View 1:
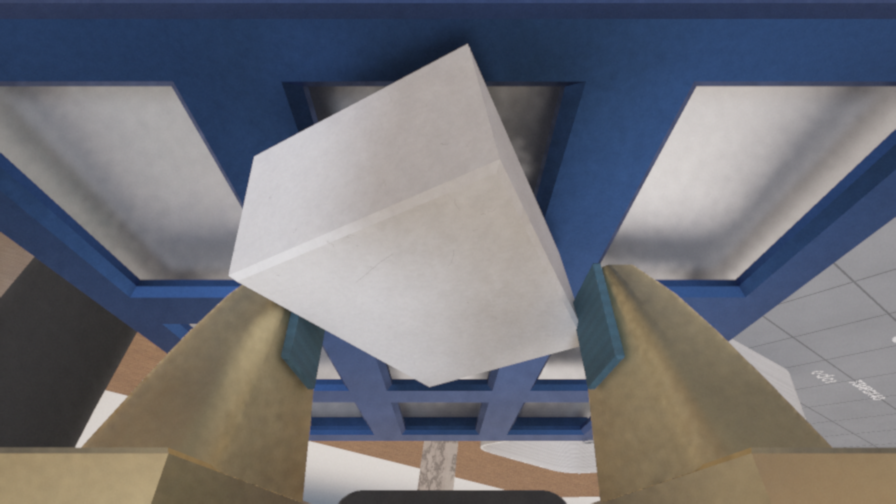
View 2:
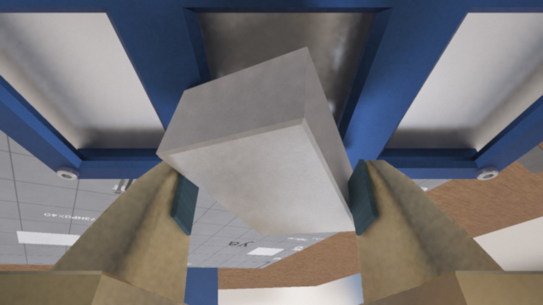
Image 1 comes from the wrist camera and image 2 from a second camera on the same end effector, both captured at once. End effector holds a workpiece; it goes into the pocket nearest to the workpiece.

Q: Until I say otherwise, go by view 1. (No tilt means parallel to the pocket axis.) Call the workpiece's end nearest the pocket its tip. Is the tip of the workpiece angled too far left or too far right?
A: Too far left
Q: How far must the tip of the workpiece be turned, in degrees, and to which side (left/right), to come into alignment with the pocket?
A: 6 degrees, right
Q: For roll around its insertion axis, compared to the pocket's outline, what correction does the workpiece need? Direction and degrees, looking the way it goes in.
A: Clockwise 26°
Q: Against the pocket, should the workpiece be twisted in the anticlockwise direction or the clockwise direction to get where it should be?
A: clockwise
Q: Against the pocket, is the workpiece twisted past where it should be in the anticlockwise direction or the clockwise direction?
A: anticlockwise
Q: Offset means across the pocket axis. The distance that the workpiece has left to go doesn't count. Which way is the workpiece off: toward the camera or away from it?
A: Toward the camera, 6.2 mm.
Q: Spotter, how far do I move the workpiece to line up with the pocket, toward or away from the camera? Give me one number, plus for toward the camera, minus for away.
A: -6.2 mm
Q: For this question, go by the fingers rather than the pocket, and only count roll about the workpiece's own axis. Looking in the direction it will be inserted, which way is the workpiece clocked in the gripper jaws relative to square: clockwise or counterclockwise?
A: Counterclockwise
